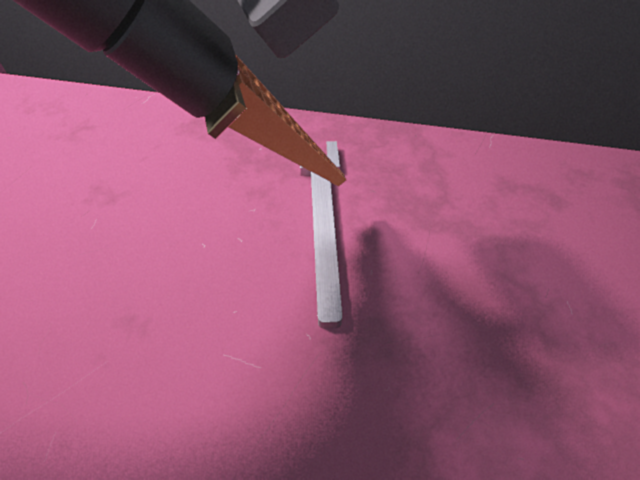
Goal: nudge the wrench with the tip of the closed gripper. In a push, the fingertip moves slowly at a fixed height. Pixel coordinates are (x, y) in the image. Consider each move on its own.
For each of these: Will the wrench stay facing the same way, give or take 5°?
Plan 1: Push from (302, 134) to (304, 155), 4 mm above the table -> Yes.
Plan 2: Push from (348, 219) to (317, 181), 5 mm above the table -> No.
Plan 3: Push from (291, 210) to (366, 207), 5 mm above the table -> No.
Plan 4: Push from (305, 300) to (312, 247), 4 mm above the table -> Yes.
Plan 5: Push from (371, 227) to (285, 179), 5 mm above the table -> No.
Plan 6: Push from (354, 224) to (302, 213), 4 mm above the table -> No.
